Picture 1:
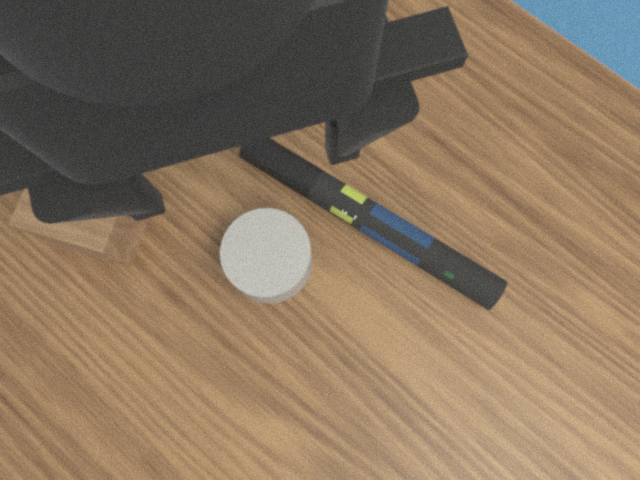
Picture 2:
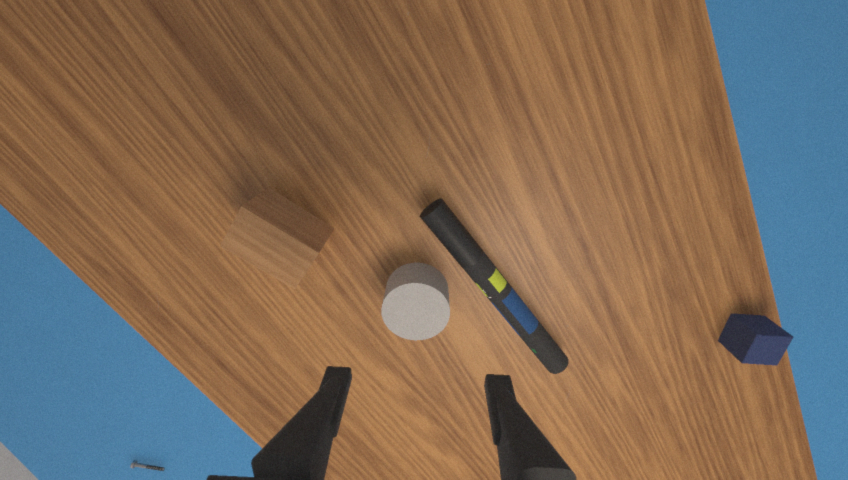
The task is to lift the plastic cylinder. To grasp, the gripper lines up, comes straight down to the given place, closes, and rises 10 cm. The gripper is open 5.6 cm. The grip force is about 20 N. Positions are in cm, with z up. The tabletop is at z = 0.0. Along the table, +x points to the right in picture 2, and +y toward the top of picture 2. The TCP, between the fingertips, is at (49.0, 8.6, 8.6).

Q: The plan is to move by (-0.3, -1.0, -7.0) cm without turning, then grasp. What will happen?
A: It's held firmly, and lifts cleanly.
